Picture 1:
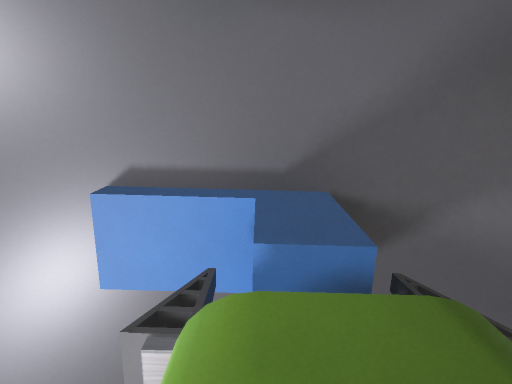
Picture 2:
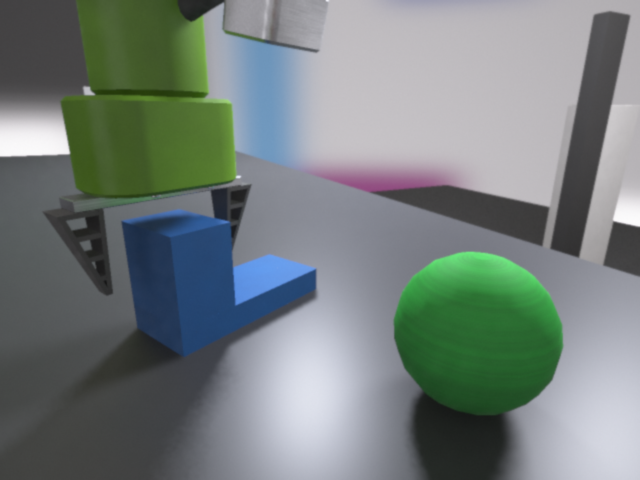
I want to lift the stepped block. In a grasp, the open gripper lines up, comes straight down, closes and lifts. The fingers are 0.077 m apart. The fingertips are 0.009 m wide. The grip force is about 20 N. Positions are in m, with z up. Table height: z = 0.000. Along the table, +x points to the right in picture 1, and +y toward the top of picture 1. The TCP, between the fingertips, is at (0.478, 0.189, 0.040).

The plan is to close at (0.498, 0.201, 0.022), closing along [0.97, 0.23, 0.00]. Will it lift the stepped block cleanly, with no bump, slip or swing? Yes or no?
No
